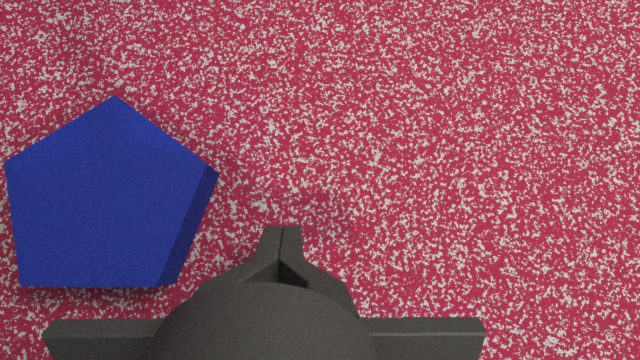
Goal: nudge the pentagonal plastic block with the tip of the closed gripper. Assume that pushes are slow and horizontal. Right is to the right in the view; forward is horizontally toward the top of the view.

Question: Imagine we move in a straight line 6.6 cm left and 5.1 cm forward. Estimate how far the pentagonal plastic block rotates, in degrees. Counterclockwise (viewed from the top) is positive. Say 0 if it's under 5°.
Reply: 46
